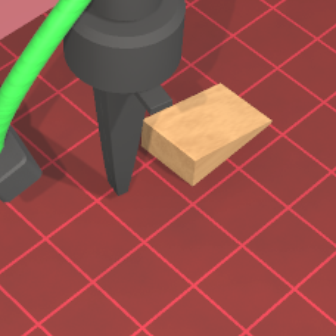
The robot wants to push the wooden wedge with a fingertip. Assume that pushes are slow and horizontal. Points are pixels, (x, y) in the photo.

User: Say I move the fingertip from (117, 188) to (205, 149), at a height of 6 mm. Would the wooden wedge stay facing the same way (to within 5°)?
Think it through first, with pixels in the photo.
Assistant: In the photo, it goes mostly right.
The center of mass is at (197, 134).
The push's line passes below the center of mass.
Pushing right, below the center of mass, turns it counterclockwise.
Answer: No.
